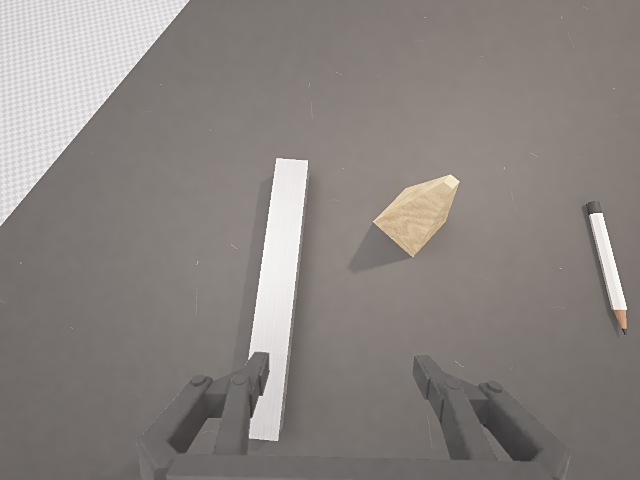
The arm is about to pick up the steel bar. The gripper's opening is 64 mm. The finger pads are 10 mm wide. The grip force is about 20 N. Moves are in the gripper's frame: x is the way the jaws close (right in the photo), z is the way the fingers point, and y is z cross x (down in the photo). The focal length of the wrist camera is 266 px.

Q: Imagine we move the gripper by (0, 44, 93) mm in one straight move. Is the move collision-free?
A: Yes.
